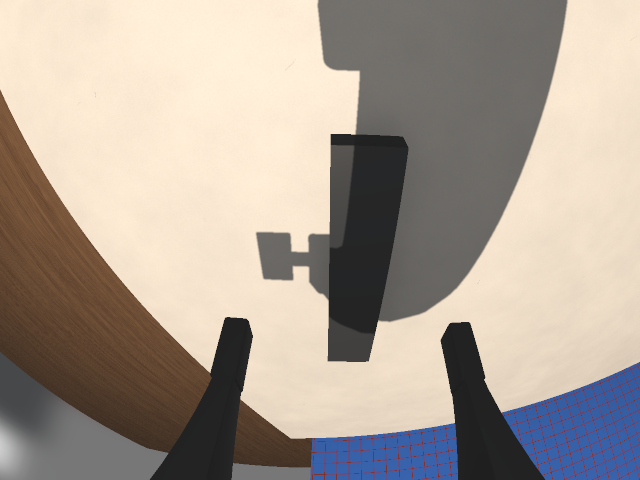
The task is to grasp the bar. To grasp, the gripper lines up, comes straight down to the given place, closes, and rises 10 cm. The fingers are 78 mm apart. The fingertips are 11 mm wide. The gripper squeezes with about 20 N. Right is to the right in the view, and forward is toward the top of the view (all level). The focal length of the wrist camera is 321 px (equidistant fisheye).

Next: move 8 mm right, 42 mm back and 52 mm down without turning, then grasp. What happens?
It's held firmly, and lifts cleanly.

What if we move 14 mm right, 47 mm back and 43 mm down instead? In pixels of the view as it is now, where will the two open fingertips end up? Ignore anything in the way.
[299, 314] and [428, 316]

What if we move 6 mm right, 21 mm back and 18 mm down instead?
[275, 321] and [435, 324]

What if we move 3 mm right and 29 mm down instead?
[269, 276] and [437, 280]

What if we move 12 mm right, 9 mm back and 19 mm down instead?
[286, 306] and [453, 308]
